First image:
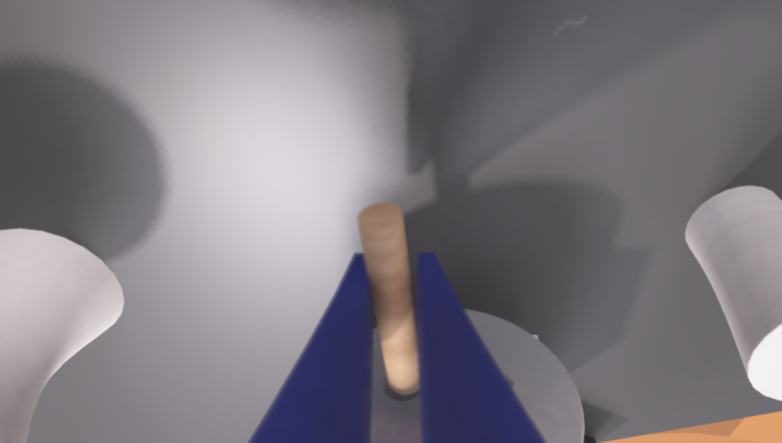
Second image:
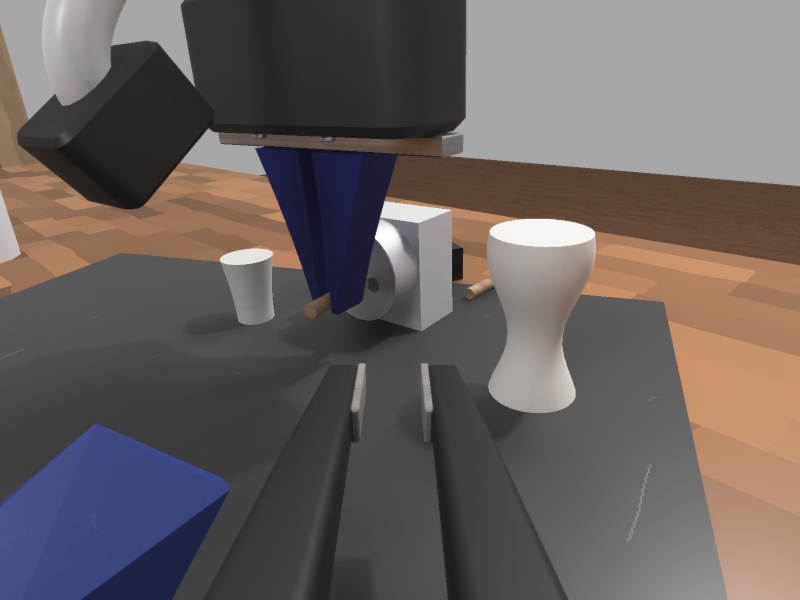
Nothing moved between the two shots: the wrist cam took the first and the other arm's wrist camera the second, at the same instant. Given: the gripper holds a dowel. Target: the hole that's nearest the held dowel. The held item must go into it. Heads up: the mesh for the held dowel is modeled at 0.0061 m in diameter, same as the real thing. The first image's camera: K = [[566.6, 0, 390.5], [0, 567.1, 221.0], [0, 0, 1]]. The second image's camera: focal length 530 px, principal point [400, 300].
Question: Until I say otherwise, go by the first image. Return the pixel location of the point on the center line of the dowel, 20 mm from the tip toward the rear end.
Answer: [392, 294]
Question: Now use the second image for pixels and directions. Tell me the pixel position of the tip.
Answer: [362, 282]
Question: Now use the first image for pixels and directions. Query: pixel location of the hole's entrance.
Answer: [402, 384]
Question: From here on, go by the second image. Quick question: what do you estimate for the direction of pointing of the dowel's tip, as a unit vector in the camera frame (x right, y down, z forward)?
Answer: [0.52, -0.35, 0.78]
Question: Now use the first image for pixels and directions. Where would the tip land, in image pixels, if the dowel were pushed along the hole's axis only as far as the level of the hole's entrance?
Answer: [406, 399]
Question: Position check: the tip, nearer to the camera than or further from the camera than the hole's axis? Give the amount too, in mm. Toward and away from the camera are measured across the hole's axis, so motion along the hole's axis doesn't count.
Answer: 3.2 mm nearer
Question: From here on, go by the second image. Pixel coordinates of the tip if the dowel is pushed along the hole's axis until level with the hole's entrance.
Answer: [371, 278]
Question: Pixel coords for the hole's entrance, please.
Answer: [372, 285]
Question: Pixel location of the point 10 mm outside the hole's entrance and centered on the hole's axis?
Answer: [357, 292]
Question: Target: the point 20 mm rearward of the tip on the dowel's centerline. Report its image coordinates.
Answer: [333, 298]
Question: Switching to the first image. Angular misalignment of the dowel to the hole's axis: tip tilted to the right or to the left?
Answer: Right
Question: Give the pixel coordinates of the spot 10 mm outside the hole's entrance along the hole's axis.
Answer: [402, 347]
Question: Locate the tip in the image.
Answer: [406, 379]
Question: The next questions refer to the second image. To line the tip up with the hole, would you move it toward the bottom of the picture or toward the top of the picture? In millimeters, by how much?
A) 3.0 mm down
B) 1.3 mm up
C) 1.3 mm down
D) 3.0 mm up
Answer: A
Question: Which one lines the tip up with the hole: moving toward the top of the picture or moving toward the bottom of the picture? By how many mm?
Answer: 3.0 mm down
